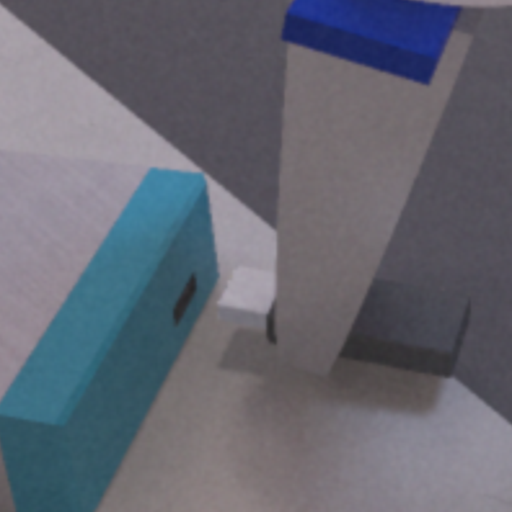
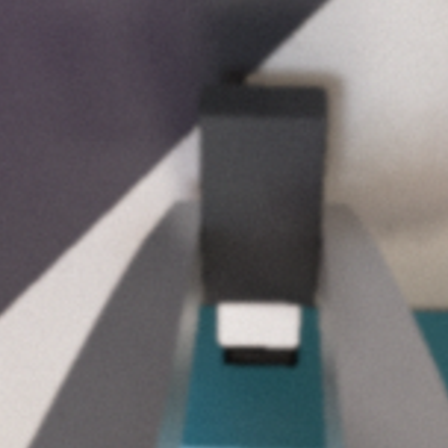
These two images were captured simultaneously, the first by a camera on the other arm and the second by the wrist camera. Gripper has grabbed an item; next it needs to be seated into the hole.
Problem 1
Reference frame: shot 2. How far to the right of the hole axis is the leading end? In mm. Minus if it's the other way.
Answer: -0.4
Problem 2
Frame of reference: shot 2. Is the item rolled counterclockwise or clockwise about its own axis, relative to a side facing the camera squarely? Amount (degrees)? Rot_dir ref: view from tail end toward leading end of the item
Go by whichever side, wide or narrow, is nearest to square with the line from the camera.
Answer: 1° clockwise
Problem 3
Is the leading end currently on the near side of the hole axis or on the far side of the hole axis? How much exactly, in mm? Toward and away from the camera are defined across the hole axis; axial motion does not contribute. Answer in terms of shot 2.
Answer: 3.2 mm to the near side
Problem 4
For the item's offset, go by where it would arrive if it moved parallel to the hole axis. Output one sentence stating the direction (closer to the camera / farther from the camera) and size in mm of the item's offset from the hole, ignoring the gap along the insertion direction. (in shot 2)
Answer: The item is 3.2 mm closer to the camera.
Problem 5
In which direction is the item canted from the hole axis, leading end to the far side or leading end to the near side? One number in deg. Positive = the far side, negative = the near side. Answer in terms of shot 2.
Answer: -3
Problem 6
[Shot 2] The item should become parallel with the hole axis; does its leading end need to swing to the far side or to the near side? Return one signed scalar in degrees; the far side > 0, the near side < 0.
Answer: 3
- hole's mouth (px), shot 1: (185, 299)
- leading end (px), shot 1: (228, 292)
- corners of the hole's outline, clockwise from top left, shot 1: (194, 269), (197, 289), (175, 329), (172, 309)
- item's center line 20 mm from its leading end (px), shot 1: (320, 310)
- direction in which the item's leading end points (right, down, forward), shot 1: [-0.94, -0.14, 0.32]
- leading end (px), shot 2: (259, 333)
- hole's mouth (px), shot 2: (260, 352)
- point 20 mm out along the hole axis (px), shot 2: (262, 278)
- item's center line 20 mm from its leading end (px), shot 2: (260, 247)
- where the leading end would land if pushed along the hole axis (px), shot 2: (258, 369)
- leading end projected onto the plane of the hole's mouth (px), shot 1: (183, 286)
